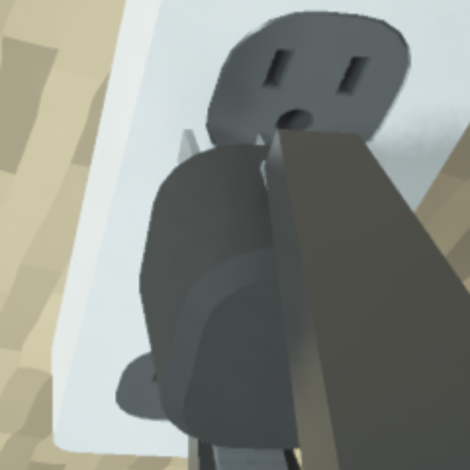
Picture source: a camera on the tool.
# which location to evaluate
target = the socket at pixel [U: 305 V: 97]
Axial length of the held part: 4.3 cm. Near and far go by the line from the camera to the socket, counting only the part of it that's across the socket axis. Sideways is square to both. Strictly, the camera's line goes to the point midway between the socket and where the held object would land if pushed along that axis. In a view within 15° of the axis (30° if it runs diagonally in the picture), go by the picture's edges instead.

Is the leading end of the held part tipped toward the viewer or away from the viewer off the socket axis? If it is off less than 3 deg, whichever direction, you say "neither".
Away

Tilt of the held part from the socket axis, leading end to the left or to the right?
Left

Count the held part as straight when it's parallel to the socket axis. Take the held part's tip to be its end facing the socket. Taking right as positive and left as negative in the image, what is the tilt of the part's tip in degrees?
-5°

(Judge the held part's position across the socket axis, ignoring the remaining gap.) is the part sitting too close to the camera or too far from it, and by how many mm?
too far from the camera, 4.5 mm
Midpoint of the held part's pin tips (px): [215, 170]
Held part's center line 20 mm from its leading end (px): [245, 247]
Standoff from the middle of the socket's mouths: 0.0064 m
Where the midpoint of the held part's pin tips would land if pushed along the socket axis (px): [209, 145]
